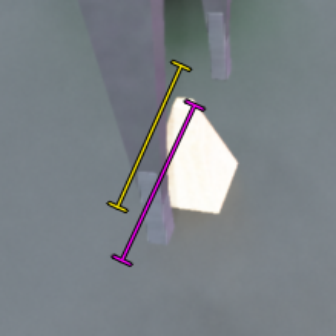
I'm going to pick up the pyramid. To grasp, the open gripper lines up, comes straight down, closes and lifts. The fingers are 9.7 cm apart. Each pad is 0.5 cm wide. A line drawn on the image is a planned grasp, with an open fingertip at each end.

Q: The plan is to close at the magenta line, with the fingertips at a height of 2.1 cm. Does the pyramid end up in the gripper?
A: Yes.
